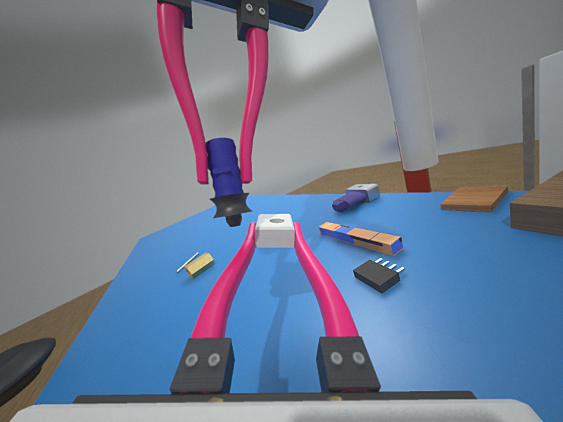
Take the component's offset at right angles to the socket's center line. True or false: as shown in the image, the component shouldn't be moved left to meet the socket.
True
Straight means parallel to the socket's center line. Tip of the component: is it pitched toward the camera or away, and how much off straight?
Toward, 14.4°
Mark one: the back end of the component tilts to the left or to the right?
left
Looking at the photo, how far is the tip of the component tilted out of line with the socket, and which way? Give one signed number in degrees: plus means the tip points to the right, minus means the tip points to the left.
8.3°
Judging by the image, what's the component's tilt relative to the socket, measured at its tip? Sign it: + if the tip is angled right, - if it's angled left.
8.3°
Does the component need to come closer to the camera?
No.
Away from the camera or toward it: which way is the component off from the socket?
toward
